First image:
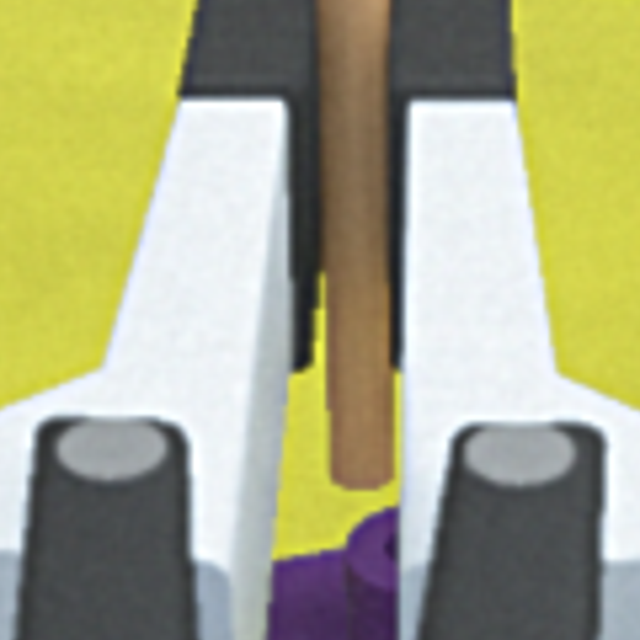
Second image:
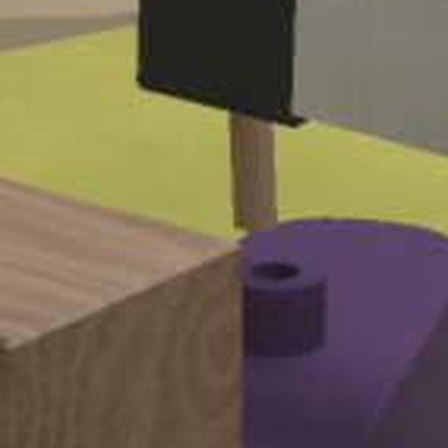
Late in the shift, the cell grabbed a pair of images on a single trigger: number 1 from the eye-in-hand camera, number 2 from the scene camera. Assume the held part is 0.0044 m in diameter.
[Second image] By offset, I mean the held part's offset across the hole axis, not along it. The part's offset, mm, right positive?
-2.0 mm

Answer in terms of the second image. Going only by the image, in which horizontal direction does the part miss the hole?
Leftward

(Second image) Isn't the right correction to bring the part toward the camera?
No

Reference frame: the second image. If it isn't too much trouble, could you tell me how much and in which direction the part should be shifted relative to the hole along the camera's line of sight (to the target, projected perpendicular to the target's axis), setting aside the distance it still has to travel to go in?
3.4 mm away from the camera

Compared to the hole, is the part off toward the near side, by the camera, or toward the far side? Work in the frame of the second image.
Toward the near side, 3.4 mm.
